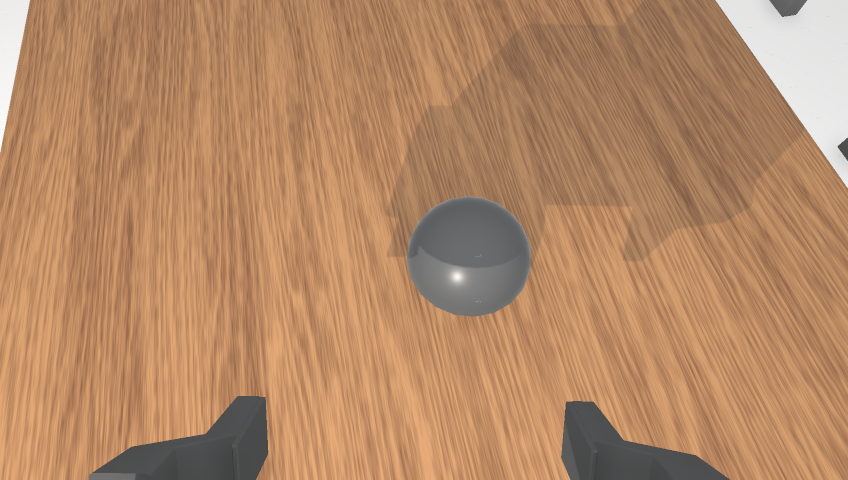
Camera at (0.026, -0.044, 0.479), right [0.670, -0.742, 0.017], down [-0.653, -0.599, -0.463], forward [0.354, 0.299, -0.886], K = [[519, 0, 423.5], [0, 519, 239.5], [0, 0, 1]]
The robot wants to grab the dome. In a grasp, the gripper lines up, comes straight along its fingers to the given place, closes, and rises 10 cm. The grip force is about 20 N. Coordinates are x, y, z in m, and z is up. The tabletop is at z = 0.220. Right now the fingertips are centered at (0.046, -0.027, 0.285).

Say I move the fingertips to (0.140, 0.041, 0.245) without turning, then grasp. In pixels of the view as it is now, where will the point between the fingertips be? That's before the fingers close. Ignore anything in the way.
(441, 207)

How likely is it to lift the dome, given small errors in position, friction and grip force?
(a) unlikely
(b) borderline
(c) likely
a

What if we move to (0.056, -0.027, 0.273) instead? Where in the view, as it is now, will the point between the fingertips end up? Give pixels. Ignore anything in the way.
(434, 410)

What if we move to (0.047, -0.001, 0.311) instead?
(360, 356)
